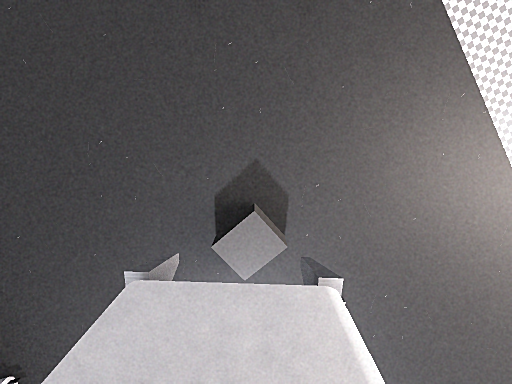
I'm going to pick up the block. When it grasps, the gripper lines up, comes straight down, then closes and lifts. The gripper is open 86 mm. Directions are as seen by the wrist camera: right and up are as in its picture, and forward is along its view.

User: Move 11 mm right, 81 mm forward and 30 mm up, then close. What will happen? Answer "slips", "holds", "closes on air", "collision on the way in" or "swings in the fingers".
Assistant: slips

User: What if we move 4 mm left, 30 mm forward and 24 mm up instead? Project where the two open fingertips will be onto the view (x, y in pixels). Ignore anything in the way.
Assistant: (185, 218) and (288, 221)

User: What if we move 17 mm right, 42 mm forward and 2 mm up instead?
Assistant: (213, 241) and (310, 244)
